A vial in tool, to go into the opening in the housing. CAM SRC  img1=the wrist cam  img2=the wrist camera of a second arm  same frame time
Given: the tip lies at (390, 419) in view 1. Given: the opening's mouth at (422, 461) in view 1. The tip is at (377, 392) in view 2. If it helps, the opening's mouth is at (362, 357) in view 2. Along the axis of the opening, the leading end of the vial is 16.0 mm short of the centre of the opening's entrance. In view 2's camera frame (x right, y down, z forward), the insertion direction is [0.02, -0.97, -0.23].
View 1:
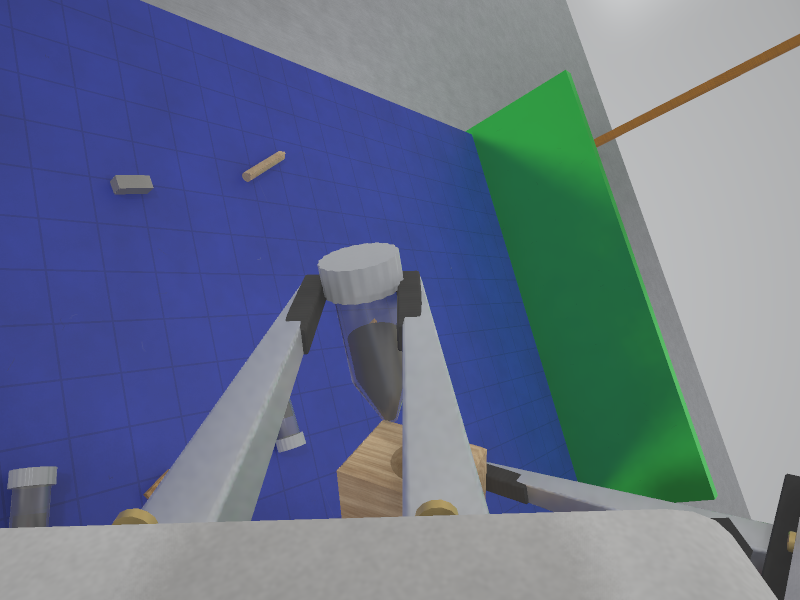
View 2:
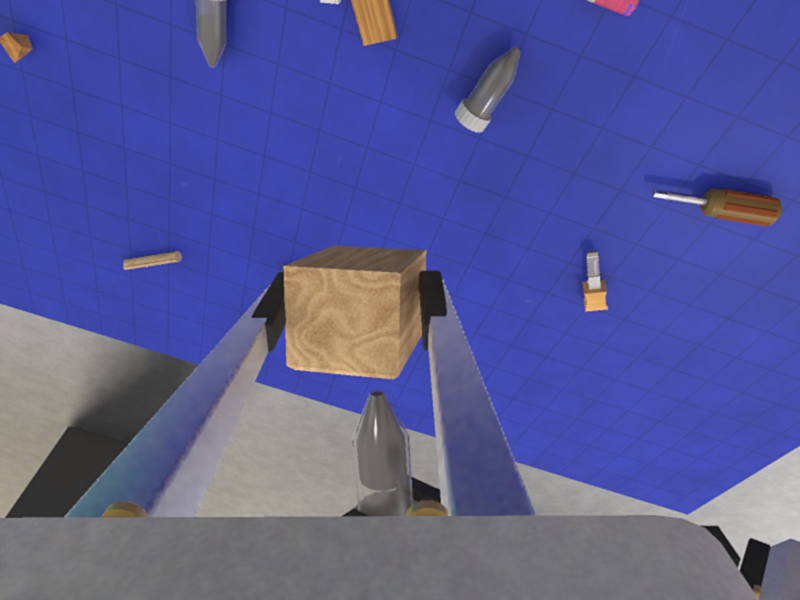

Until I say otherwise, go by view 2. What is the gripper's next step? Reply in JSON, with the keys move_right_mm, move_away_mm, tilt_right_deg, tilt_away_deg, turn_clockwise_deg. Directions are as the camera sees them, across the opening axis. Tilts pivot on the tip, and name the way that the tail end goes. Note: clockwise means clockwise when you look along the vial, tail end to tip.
{"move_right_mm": -4.8, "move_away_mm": -9.7, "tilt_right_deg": -5, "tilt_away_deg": -5, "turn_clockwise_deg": 0}
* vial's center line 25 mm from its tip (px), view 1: (377, 355)
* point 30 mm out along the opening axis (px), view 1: (420, 387)
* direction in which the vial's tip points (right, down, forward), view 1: [0.16, 0.91, 0.38]
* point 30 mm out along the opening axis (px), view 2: (361, 444)
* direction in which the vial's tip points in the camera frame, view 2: [-0.06, -0.95, -0.32]
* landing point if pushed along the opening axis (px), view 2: (377, 347)
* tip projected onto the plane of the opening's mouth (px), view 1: (392, 456)
